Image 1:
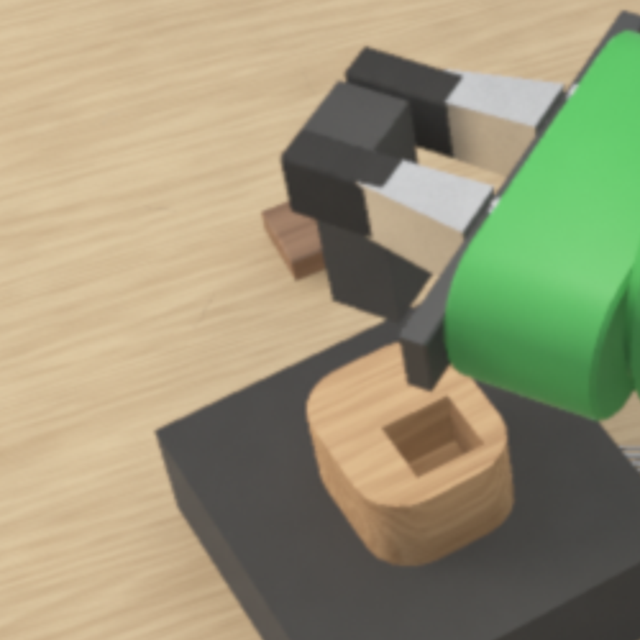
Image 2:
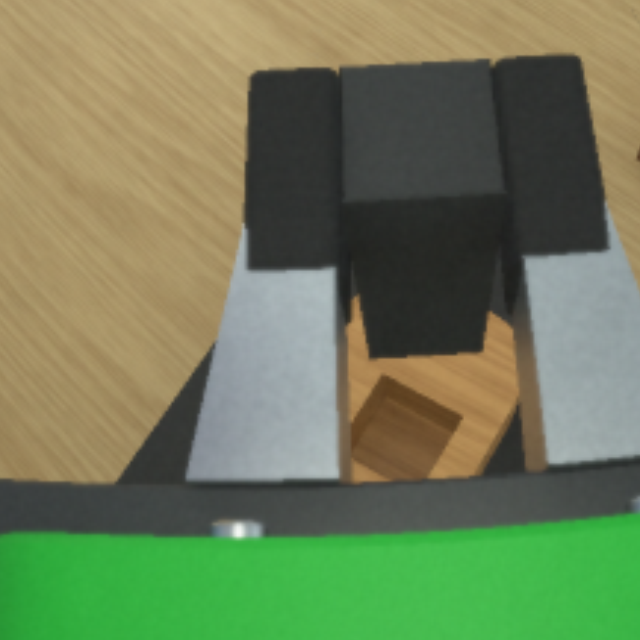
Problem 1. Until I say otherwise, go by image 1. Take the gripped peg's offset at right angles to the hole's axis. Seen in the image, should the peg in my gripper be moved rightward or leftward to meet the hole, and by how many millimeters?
Rightward, 4.9 mm

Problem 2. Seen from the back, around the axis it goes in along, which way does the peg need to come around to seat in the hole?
Clockwise

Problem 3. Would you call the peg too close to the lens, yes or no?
No
